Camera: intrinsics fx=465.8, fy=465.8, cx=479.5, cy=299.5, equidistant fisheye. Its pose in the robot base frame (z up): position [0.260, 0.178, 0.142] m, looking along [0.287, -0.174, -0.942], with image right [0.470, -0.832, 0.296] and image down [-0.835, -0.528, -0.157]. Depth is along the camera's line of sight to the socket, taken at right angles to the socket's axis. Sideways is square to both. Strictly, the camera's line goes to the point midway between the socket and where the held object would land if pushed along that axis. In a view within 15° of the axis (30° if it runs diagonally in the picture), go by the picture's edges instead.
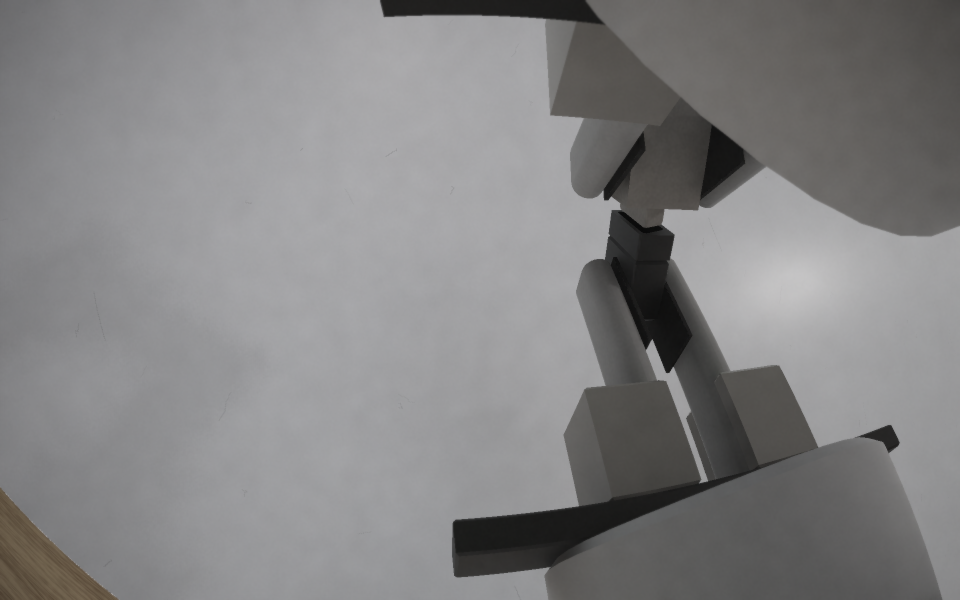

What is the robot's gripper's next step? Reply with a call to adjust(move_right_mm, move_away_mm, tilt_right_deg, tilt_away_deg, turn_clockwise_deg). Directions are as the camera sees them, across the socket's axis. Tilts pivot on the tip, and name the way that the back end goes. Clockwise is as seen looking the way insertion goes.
adjust(0.0, 0.0, 0, 0, 0)
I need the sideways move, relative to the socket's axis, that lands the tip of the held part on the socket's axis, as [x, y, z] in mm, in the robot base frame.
[0.0, 0.0, 0.0]
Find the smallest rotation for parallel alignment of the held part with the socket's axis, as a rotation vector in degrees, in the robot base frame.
[0, 0, 0]
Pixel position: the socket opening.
[641, 221]
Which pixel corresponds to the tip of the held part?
[642, 217]
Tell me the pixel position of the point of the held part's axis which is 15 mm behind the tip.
[650, 159]
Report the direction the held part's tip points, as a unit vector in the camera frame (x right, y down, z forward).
[-0.02, 0.88, 0.47]
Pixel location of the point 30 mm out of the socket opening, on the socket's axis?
[657, 102]
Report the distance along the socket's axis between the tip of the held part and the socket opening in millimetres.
1 mm
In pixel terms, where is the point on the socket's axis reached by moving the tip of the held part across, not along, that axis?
[642, 217]
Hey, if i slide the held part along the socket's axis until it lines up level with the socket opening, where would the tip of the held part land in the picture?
[641, 221]
